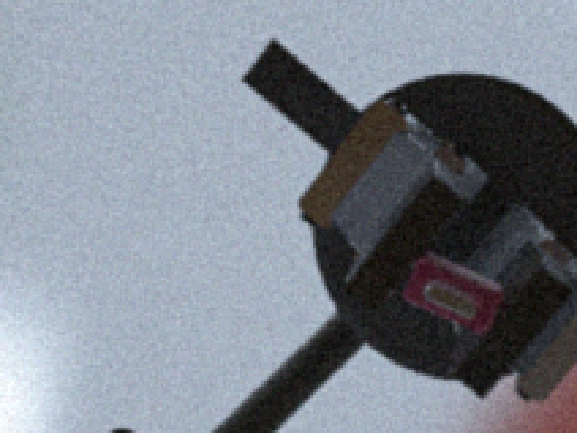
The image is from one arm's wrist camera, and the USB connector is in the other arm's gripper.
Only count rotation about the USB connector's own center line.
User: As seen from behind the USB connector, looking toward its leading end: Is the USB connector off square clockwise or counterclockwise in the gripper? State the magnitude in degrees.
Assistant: Clockwise, 15.7°

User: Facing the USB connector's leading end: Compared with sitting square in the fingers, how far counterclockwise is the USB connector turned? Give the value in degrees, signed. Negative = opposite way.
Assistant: 15.7

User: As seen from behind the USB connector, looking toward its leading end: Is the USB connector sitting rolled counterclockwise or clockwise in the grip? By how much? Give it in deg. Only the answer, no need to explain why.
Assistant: Clockwise, 15.7°

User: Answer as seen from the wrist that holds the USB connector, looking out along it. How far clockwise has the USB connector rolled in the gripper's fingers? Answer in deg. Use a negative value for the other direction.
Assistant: 15.7
